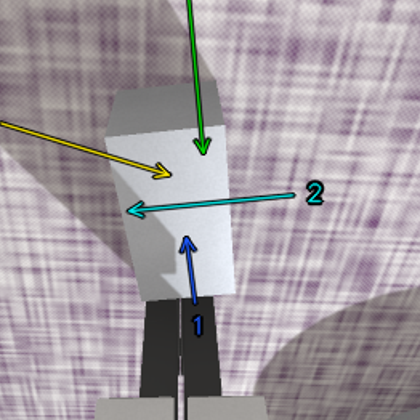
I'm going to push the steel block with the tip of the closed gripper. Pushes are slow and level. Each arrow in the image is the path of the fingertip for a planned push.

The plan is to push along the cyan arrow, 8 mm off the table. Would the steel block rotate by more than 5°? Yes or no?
Yes
